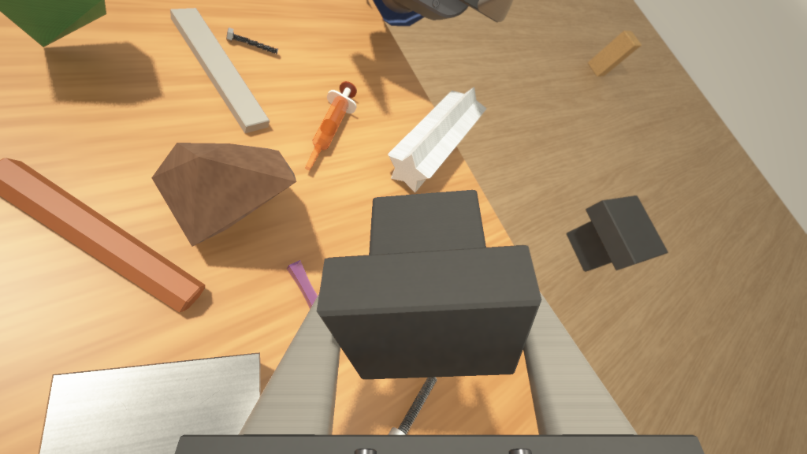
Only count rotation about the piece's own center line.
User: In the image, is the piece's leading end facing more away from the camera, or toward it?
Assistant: Away

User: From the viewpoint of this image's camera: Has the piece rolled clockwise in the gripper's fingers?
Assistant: No
